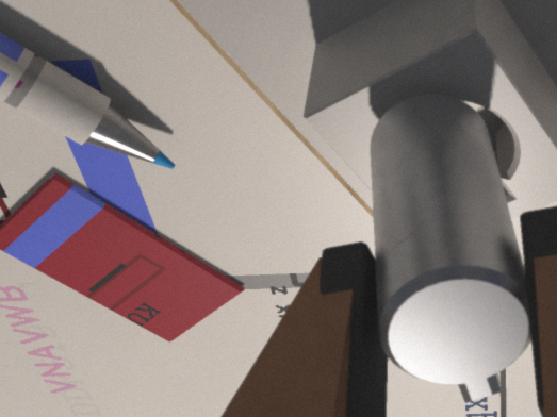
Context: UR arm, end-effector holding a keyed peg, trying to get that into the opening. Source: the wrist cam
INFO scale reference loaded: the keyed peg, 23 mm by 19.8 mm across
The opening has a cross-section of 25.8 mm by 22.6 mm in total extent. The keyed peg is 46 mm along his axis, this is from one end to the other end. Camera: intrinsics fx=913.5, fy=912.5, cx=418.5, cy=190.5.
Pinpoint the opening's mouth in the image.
(449, 155)

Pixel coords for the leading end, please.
(429, 143)

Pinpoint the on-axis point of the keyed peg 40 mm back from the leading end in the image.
(453, 301)

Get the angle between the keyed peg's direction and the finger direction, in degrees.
15°

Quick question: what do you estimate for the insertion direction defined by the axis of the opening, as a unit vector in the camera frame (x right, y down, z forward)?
[0.02, -0.69, 0.73]

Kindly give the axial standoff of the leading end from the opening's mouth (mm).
4.0 mm

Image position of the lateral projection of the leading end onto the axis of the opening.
(450, 170)

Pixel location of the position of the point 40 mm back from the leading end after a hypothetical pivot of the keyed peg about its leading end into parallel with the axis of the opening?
(426, 337)

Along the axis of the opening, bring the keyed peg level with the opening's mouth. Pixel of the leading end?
(429, 128)

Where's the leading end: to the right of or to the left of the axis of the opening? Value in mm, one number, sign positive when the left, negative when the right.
3.5

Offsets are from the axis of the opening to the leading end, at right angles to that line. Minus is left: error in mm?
-3.5 mm

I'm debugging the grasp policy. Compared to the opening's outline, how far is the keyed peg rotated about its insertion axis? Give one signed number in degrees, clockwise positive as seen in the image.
16°

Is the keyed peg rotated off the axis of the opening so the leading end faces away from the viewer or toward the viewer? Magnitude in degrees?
Away, 10°

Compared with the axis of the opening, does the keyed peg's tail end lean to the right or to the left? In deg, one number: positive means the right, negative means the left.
5

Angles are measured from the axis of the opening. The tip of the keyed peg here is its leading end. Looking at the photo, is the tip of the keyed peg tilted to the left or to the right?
To the left.

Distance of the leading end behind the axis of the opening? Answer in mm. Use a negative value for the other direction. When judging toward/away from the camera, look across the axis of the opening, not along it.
-6.0
